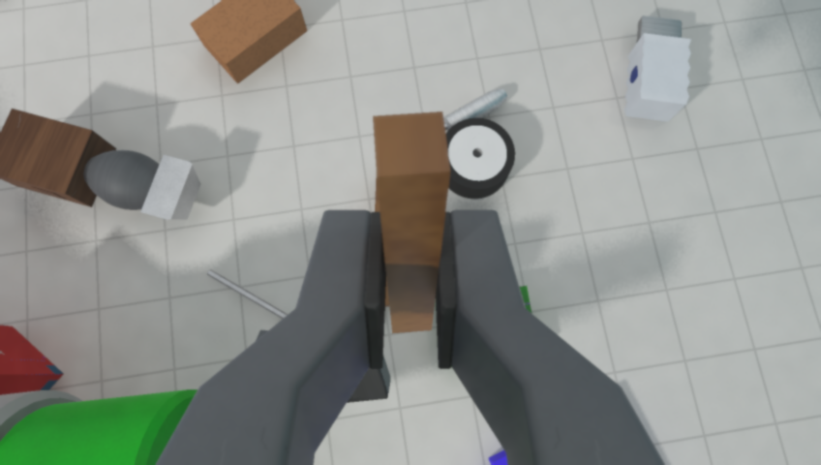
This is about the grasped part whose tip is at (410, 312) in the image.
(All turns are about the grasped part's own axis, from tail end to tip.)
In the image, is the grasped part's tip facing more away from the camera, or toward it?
away
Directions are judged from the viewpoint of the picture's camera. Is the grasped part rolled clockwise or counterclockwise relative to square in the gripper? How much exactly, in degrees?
counterclockwise, 5°
